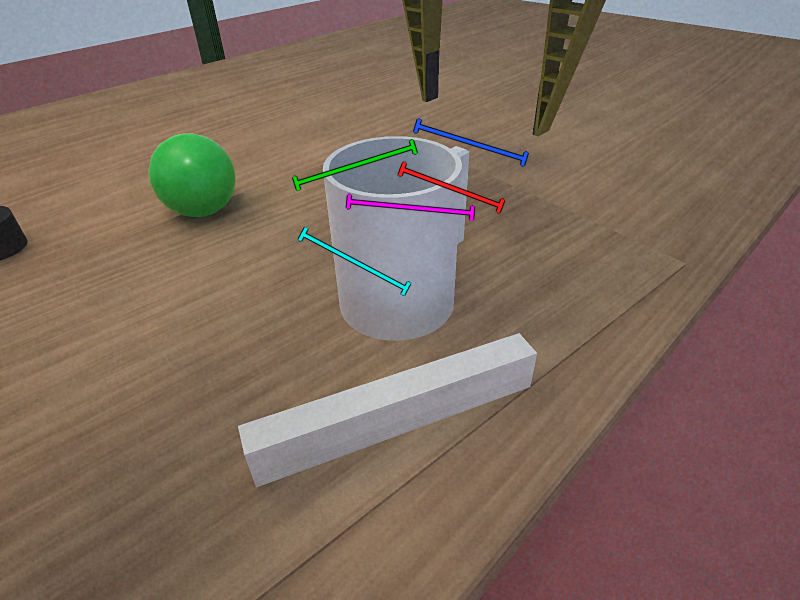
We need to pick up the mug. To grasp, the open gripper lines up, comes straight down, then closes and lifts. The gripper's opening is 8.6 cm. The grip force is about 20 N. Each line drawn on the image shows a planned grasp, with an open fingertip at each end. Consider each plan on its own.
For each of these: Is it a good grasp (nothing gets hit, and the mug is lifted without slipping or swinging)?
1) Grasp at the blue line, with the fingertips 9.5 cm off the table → No
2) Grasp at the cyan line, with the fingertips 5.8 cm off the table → No
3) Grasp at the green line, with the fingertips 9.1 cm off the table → No
